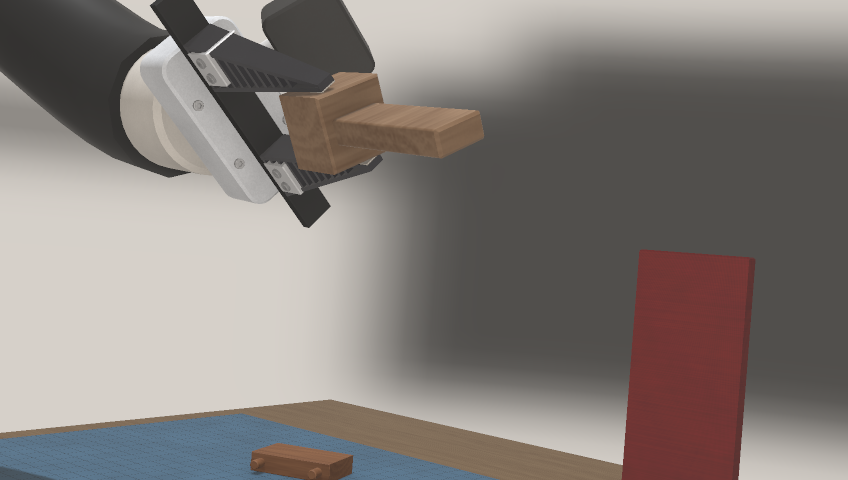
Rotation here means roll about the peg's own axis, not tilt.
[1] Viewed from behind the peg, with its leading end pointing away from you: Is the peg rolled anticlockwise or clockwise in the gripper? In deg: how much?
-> 20° anticlockwise
